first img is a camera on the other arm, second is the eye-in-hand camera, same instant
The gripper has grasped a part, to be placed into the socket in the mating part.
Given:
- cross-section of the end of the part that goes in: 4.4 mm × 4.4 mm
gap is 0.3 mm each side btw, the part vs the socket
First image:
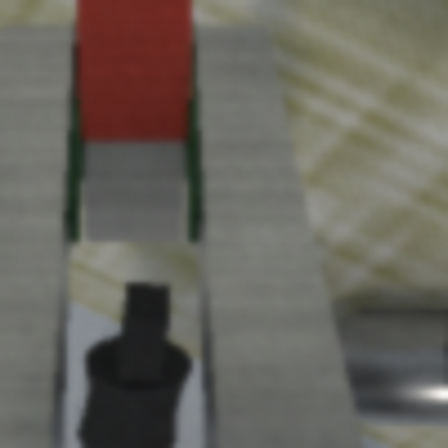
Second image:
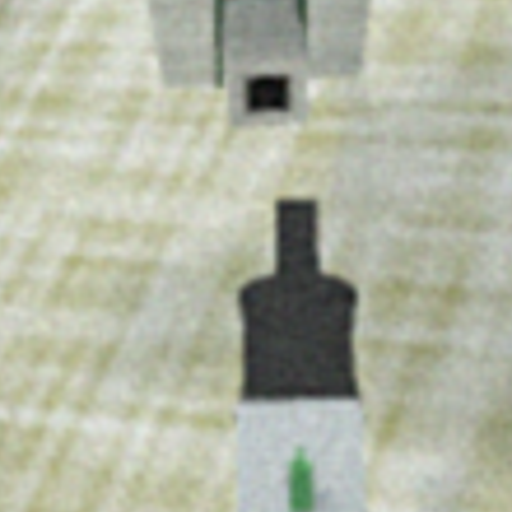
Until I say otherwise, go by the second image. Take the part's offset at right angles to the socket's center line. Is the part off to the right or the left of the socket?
It's off to the right.

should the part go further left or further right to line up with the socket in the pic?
further left

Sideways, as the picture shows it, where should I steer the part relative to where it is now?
Further left

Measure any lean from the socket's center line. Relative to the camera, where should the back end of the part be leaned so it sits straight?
Toward the camera

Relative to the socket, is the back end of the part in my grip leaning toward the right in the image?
No

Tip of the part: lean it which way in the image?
Left

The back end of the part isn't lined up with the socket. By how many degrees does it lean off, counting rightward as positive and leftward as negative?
-5°

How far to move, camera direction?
2 mm toward the camera.

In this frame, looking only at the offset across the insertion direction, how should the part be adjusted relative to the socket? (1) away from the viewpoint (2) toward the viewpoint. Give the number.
2
